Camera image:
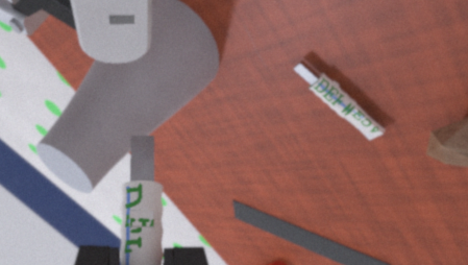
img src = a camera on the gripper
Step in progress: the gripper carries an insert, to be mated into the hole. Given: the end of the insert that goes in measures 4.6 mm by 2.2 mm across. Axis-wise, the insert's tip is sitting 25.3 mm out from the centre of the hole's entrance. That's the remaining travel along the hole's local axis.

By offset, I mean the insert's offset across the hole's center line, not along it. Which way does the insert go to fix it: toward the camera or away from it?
Toward the camera, 2 mm.
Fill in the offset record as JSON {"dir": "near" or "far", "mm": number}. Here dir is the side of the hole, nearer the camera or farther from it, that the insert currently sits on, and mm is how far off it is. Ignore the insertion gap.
{"dir": "far", "mm": 2}
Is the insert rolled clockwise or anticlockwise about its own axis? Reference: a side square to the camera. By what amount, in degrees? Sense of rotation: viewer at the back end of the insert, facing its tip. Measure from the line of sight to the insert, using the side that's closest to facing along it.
1 deg clockwise
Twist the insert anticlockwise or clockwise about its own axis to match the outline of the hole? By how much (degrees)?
1 deg anticlockwise
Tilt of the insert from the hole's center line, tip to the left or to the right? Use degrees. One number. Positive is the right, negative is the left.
0
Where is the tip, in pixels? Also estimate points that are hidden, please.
[142, 137]
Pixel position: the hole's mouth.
[121, 19]
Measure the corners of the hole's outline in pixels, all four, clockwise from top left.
[108, 15], [134, 14], [134, 24], [109, 24]
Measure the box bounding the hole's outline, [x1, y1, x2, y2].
[108, 14, 134, 24]
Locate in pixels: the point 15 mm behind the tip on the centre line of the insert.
[141, 209]
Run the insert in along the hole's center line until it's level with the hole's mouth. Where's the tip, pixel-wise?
[143, 27]
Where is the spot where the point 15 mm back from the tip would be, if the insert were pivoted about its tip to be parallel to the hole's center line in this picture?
[141, 209]
